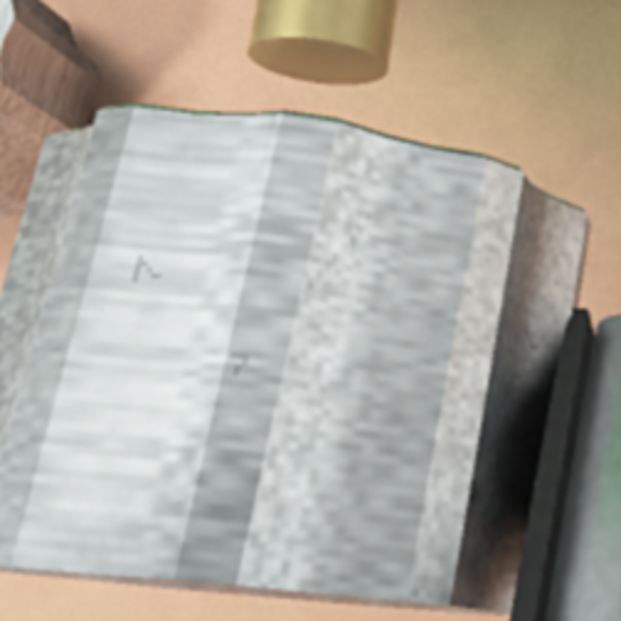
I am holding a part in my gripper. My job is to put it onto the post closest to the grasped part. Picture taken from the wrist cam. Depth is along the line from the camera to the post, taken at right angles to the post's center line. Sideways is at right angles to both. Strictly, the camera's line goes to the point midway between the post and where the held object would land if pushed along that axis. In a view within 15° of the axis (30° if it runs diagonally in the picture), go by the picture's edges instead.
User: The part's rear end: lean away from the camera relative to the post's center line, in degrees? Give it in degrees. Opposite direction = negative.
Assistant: 1
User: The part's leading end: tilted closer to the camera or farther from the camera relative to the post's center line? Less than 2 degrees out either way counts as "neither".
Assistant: neither
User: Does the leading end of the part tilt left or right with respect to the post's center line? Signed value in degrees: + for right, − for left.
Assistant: 3
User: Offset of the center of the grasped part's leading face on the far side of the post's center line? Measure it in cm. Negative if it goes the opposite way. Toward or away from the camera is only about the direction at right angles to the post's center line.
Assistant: 0.34
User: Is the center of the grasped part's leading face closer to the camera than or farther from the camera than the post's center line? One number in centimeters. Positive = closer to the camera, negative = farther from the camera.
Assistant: -0.34
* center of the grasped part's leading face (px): (331, 188)
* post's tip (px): (318, 61)
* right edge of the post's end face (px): (388, 71)
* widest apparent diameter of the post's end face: 142 px
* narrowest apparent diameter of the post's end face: 44 px
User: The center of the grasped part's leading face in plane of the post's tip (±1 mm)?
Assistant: no
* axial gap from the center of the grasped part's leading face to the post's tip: 0.62 cm
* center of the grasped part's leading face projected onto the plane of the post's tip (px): (347, 85)
